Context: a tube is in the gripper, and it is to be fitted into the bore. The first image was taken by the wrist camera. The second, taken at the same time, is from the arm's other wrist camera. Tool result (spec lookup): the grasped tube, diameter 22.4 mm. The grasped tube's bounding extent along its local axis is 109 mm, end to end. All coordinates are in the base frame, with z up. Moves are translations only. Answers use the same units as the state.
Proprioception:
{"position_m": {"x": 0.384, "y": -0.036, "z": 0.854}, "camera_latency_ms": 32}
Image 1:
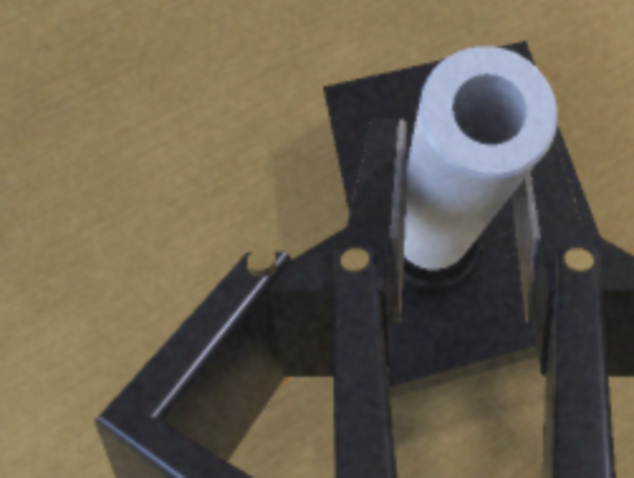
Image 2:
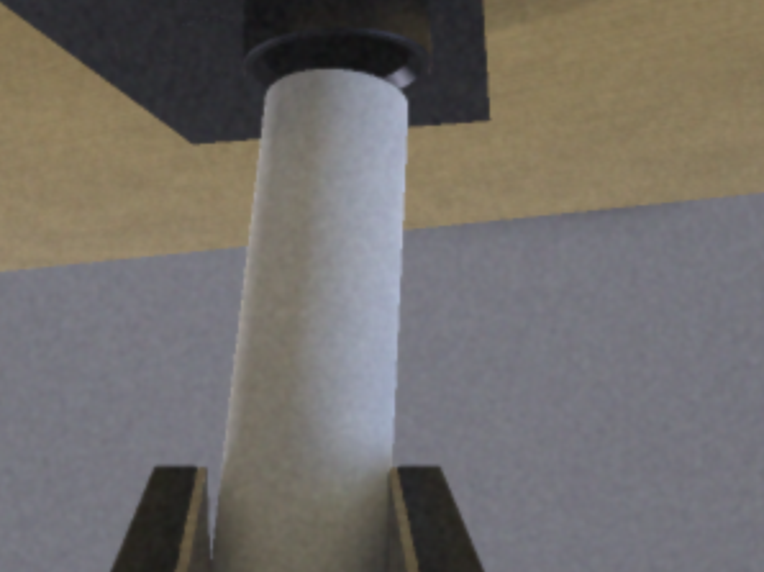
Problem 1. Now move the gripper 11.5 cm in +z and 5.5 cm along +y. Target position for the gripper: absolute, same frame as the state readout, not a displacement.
{"x": 0.384, "y": 0.019, "z": 0.969}
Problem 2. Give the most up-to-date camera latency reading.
32 ms
